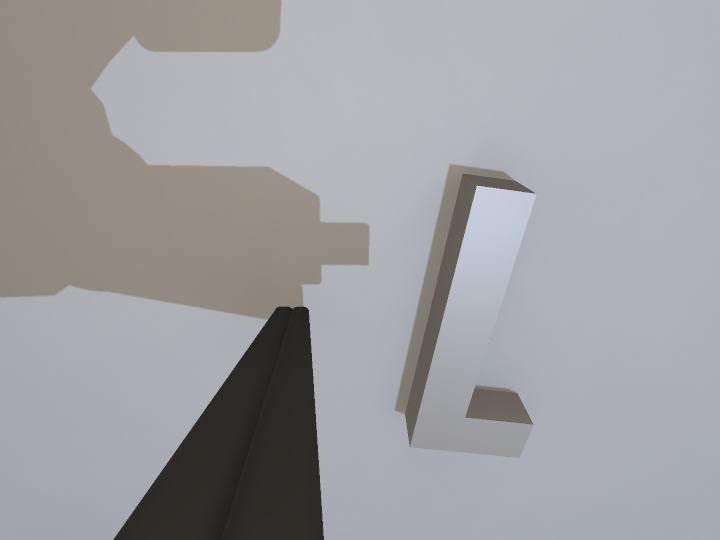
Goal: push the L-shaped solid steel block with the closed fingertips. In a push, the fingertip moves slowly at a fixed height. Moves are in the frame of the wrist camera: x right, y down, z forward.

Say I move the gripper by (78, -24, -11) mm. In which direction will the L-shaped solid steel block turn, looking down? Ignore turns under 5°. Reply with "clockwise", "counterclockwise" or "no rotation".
clockwise
